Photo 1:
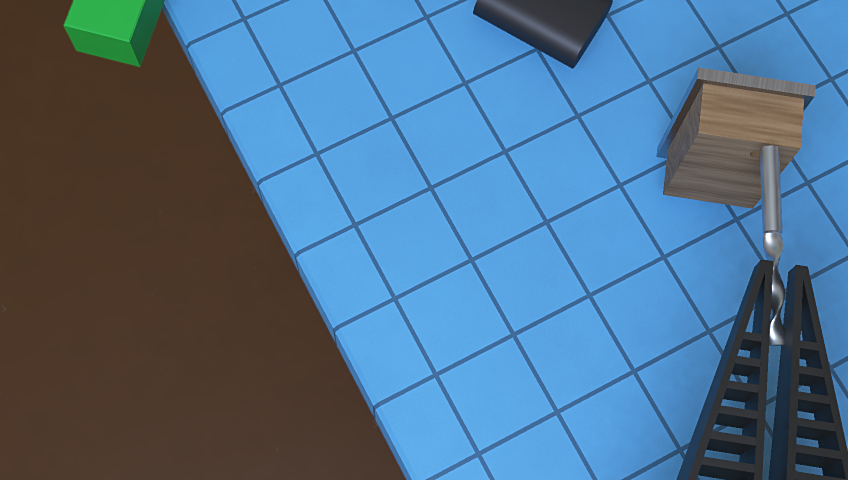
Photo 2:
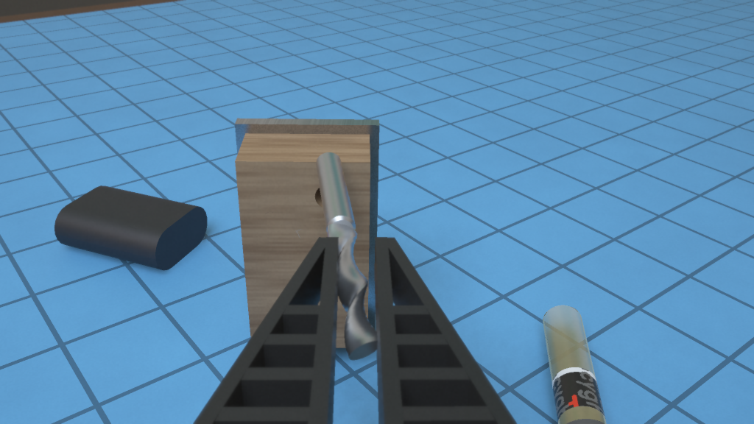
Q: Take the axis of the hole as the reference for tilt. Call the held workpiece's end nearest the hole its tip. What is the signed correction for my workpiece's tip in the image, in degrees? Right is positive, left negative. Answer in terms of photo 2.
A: 8°
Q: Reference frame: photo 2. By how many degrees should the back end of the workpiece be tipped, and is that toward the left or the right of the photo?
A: 8°, toward the left.
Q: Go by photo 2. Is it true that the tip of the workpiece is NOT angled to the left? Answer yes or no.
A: no
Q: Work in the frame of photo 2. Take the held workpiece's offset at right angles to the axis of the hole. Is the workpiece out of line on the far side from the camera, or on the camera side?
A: On the camera side, 11.2 mm.
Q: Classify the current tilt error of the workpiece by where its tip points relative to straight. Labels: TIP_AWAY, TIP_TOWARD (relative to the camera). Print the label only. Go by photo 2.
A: TIP_TOWARD
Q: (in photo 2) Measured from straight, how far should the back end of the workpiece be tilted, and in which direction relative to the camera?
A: 4°, toward the camera
